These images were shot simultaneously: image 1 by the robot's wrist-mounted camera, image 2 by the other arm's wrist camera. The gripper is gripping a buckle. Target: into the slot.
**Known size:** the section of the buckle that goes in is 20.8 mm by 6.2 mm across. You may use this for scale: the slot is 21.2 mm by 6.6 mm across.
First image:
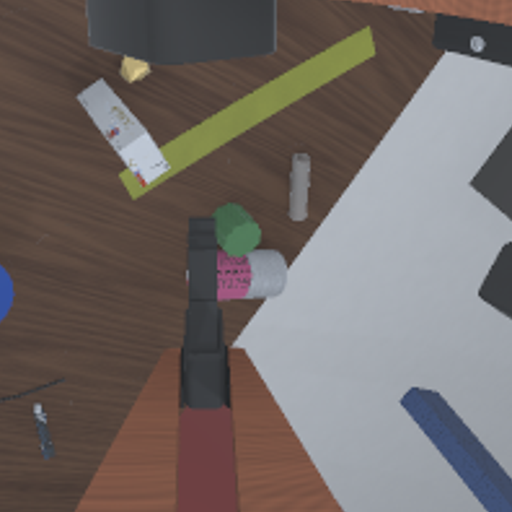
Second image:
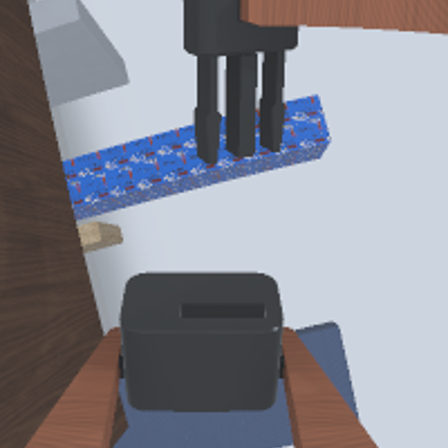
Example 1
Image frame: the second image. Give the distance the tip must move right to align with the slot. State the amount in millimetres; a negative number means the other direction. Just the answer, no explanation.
-2.9

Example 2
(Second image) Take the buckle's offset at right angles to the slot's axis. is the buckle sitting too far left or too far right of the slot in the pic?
too far right

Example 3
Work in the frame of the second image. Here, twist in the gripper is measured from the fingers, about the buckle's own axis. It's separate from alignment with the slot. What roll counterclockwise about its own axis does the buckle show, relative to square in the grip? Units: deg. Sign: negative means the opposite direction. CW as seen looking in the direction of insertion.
0.0

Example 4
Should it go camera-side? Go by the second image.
Yes.

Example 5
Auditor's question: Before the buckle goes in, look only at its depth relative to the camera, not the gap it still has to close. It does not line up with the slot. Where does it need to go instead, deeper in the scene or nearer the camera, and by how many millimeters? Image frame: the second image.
Nearer the camera, 5.0 mm

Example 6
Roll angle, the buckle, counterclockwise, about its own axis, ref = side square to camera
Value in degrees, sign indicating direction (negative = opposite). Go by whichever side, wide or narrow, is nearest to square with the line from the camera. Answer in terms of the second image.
32.3

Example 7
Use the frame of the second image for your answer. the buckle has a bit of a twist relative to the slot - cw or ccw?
ccw

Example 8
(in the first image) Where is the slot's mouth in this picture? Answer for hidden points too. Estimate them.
(210, 47)

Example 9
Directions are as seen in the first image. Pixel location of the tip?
(202, 232)

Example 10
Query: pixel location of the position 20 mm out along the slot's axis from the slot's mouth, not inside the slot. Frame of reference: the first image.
(212, 140)

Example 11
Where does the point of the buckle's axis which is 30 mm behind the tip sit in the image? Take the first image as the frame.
(204, 351)

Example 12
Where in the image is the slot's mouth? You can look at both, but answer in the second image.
(223, 310)

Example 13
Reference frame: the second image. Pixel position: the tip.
(239, 153)

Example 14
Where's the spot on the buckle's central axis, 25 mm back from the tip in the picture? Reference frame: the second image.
(241, 44)

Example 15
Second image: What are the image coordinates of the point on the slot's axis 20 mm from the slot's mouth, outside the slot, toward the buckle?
(224, 239)

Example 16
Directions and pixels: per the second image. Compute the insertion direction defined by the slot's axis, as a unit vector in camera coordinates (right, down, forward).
[0.00, 0.82, 0.57]

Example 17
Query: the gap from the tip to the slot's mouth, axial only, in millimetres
39.4 mm

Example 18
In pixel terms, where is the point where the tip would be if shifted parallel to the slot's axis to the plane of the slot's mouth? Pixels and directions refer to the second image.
(234, 299)

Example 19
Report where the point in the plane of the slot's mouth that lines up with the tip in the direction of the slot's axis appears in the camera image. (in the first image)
(197, 52)
